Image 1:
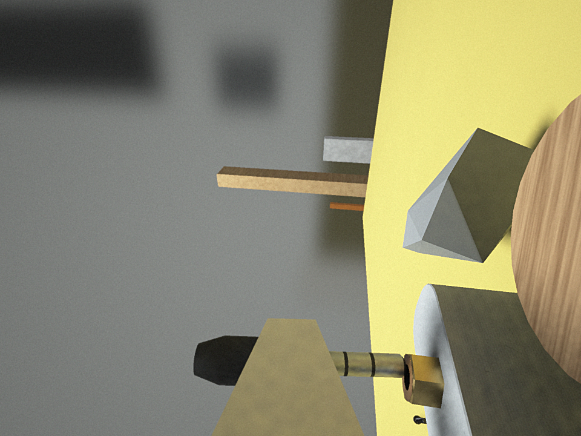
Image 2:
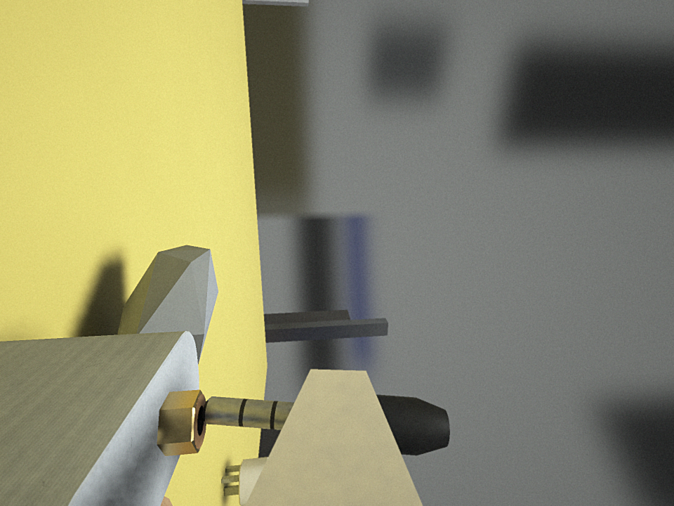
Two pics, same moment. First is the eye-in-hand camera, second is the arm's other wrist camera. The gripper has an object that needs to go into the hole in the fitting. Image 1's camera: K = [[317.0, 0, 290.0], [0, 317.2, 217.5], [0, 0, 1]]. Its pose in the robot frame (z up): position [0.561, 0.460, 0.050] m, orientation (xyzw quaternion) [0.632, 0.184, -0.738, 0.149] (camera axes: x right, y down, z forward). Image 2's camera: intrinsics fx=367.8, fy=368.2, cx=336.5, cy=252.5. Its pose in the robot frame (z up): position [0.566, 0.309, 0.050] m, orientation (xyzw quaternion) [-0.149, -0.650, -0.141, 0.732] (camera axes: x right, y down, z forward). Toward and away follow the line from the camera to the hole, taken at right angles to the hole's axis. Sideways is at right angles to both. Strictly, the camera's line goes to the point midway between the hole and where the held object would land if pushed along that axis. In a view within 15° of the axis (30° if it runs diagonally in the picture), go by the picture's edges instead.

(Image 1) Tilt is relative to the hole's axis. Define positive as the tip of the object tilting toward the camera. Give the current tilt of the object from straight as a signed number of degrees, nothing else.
-8
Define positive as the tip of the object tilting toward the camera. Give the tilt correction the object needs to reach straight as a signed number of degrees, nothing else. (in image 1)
8
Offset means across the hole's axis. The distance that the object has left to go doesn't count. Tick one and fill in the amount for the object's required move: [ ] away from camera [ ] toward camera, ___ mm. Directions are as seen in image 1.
Toward camera, 2.0 mm
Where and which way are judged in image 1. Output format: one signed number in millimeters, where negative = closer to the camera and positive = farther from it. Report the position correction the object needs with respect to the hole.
-2.0
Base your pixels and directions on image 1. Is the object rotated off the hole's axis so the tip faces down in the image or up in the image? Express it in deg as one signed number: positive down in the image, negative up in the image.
-6
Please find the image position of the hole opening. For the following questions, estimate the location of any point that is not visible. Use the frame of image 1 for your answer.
(407, 377)
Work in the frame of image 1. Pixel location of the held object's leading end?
(403, 365)
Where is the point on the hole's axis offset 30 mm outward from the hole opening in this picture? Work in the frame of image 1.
(299, 361)
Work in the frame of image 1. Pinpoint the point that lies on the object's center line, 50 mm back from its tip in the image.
(228, 359)
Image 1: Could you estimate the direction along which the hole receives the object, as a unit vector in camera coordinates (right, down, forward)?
[0.99, 0.08, -0.13]
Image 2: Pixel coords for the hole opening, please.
(200, 420)
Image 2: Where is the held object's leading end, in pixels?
(205, 409)
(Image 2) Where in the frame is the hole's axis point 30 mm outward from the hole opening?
(326, 410)
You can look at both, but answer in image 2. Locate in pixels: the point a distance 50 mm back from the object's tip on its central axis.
(409, 425)
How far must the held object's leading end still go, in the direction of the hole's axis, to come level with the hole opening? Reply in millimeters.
0.5 mm
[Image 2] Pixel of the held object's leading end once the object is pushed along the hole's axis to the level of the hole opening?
(203, 409)
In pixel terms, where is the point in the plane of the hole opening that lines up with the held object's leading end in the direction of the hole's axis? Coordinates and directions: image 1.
(405, 365)
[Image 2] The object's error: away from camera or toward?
Away from the camera.
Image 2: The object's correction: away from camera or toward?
Toward the camera.
